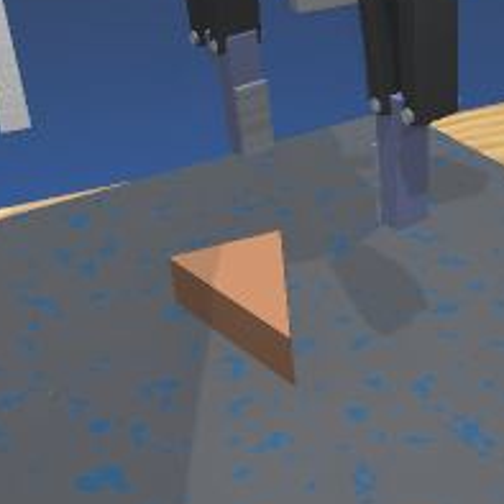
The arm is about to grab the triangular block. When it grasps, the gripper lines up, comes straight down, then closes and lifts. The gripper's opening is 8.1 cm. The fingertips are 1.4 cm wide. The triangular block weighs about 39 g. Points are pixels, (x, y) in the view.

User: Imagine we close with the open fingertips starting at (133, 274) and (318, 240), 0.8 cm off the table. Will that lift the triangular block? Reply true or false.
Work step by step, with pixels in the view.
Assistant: Way in: clear.
Between the pads: nothing. They close 0.3 cm to the side of it.
Answer: false
